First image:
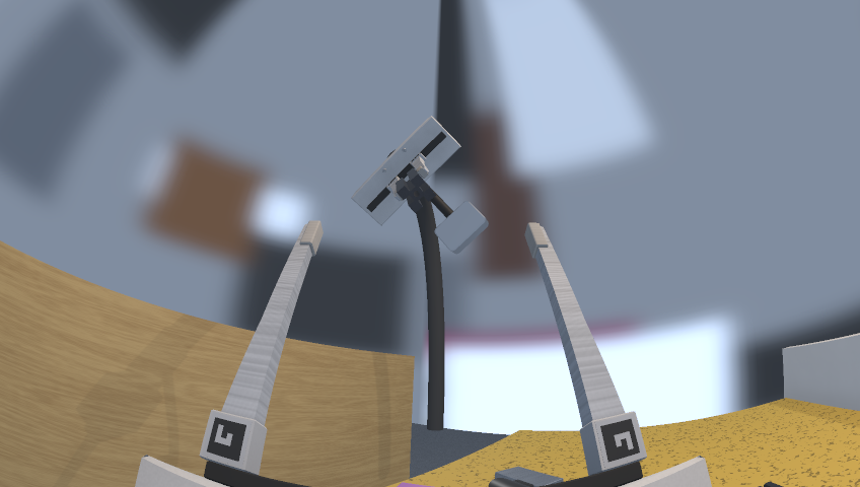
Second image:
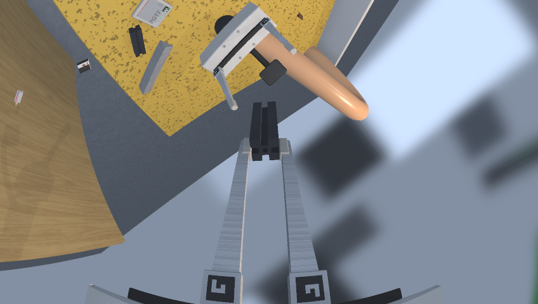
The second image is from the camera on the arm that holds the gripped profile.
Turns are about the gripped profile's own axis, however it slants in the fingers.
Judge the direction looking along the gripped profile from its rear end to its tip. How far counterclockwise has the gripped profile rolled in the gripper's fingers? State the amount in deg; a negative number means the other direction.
5

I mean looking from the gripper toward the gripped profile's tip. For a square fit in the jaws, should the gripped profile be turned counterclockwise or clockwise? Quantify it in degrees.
clockwise, 5°

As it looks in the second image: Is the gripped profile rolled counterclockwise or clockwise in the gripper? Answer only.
counterclockwise
